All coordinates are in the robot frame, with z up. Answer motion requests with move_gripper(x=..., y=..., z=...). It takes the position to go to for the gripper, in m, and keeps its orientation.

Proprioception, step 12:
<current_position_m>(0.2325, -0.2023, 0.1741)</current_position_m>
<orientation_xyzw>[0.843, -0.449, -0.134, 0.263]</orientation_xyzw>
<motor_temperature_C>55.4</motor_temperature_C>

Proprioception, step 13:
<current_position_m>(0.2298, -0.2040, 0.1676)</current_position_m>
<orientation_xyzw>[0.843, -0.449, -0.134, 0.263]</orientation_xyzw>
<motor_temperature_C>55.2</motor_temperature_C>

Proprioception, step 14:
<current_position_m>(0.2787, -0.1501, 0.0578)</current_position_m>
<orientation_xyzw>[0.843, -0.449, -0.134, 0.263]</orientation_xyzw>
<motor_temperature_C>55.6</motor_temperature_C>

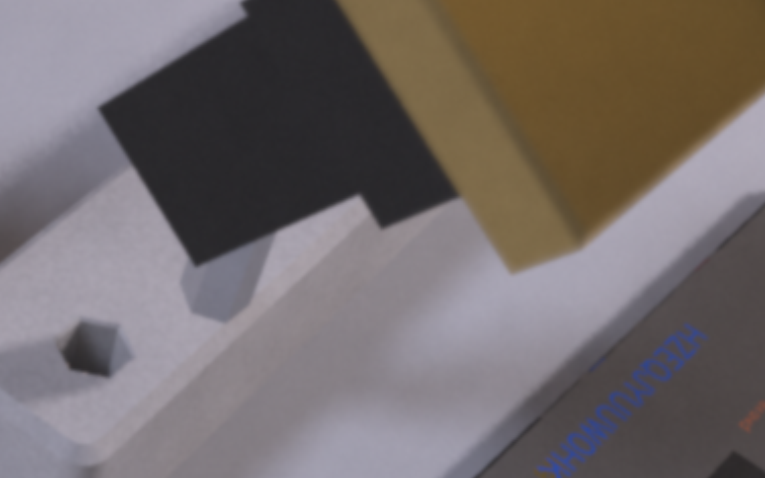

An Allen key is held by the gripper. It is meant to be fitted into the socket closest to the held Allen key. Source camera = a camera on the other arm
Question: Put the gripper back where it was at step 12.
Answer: move_gripper(x=0.2325, y=-0.2023, z=0.1741)
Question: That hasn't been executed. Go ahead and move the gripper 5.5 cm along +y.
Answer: move_gripper(x=0.2787, y=-0.0951, z=0.0578)
